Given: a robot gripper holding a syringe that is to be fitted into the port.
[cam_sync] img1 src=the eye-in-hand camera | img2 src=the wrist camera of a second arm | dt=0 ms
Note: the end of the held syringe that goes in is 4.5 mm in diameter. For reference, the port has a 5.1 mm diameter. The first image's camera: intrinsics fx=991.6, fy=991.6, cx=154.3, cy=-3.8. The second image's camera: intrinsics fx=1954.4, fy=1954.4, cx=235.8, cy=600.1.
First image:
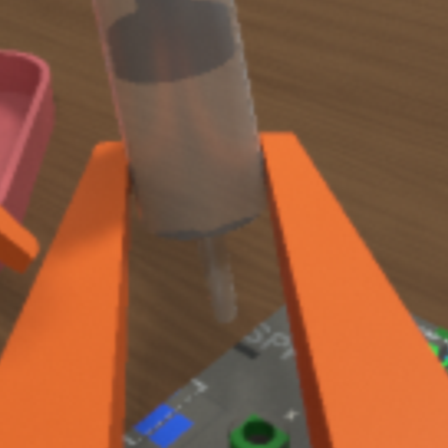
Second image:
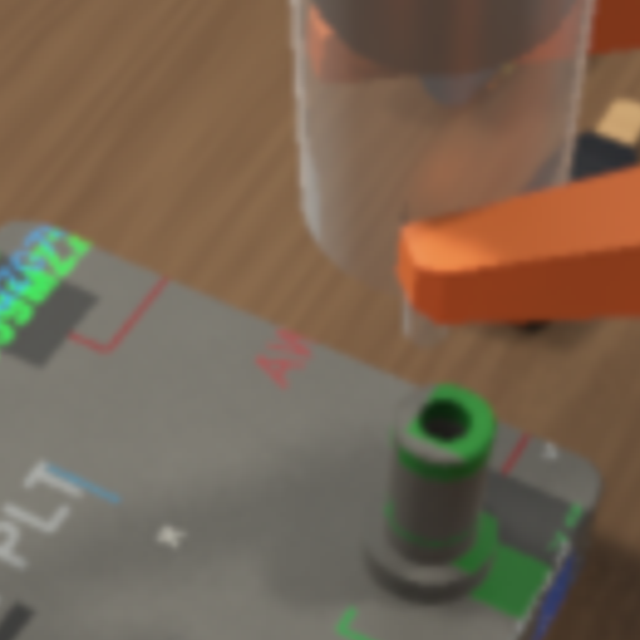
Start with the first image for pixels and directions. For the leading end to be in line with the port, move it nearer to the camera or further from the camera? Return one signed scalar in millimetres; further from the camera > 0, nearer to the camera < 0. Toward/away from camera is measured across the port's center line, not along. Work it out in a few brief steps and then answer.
The first image: leading end at [225, 315], port at [258, 432]
The second image: leading end at [426, 328], port at [445, 420]
Let g be the gap along the axis, d the offset away from the first image's camera, and s the offset to the right in the first image
s ≈ -4.3 mm
In the first image it looks 16.1 mm out along the axis: 0.71 g + 0.7 d + 0.01 s = 16.1
In the second image it looks -2.6 mm across the axis (right is positive): -0.94 d - 0.35 s = -2.6
Solving: g = 18.4 mm, d = 4.4 mm
Answer: -4.4
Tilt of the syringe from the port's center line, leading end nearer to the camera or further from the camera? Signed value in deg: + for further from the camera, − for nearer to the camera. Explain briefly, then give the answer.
If it were straight, the syringe would be seen about 51° from end-on
It's seen about 57° from end-on
Its top leans 57 - 51 = 6° further from the camera, so its leading end points nearer to the camera
Answer: -6
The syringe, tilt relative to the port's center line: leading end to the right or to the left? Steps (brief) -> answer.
Leading end at [225, 315]
30 mm back along its center line: [190, 135]
If it were straight, that would be at [218, 141]
The difference has a component of 28.9 px to the left
At about 7.02 px/mm, that's 28.9 / 7.02 = 4.1 mm
Its top leans asin(4.1 / 30) = 8° that way, so its leading end points to the right
Answer: right
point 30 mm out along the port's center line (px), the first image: [253, 269]
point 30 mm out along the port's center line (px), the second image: [478, 180]
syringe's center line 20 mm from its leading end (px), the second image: [433, 178]
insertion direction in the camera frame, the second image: [0.00, 0.55, 0.83]
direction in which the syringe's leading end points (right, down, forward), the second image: [0.06, 0.42, 0.91]
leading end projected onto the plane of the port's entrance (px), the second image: [410, 464]
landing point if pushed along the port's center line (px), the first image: [229, 411]
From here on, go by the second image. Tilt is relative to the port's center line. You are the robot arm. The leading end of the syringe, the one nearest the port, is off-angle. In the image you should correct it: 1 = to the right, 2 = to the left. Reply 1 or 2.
2
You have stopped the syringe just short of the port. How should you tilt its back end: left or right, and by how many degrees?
Right, 2°
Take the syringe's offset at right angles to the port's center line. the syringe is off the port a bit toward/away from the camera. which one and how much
toward, 5.6 mm
